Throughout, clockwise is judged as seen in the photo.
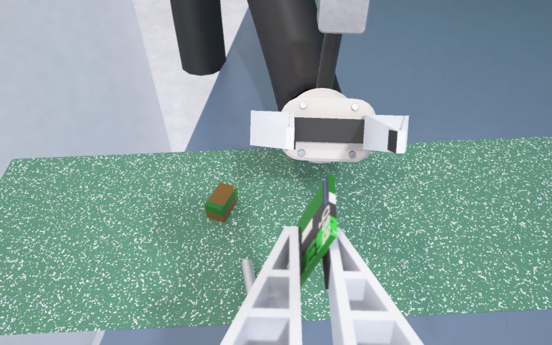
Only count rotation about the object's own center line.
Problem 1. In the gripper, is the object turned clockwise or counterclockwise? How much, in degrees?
25° clockwise
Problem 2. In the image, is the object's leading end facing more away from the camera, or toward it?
Away
